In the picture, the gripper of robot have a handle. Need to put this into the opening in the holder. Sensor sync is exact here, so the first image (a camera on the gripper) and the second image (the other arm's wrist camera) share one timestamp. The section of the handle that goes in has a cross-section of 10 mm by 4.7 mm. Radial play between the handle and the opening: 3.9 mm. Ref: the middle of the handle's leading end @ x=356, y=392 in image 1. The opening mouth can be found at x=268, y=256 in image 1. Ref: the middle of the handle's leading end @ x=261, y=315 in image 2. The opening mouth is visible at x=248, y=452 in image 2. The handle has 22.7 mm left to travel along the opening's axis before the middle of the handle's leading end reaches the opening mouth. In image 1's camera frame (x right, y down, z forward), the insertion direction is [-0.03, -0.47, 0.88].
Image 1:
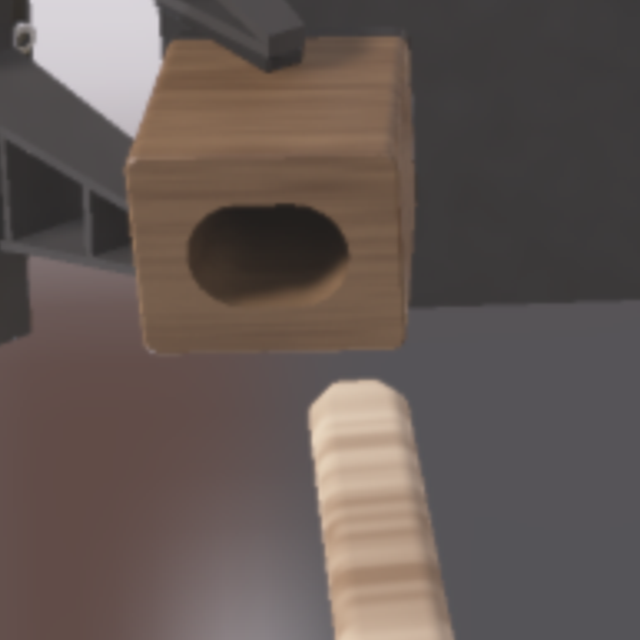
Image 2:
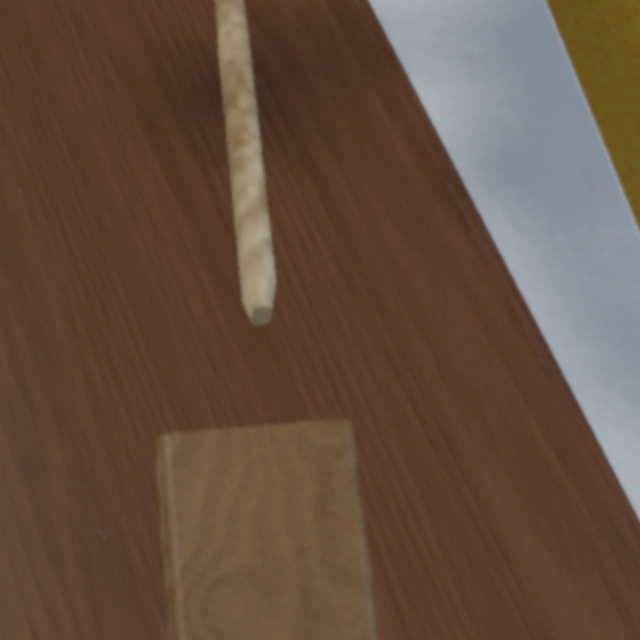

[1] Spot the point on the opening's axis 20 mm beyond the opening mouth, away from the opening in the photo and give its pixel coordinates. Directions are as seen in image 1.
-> x=251, y=341
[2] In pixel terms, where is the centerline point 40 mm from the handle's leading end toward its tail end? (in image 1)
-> x=391, y=618
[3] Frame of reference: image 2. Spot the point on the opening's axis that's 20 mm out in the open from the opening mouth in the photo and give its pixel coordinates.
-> x=234, y=311
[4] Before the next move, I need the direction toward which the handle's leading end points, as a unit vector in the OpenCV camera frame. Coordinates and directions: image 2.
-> [0.10, 0.88, -0.46]
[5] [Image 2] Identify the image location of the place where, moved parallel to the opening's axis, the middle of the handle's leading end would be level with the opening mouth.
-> x=277, y=467
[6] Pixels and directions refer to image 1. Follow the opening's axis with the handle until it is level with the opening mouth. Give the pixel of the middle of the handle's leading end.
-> x=366, y=293
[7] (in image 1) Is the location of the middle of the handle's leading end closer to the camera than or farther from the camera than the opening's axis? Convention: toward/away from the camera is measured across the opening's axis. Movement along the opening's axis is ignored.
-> farther
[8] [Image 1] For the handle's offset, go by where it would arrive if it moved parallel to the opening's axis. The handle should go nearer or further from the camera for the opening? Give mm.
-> Nearer, 2.7 mm.
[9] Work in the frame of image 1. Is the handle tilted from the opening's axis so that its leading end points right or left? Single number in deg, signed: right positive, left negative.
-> -7
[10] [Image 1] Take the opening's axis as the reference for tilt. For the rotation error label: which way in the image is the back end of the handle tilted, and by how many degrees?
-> Right, 7°
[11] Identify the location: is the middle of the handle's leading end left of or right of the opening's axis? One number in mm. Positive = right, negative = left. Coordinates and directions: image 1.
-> 11.3
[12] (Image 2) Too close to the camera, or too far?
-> Too far.
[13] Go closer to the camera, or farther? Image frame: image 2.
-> Closer.
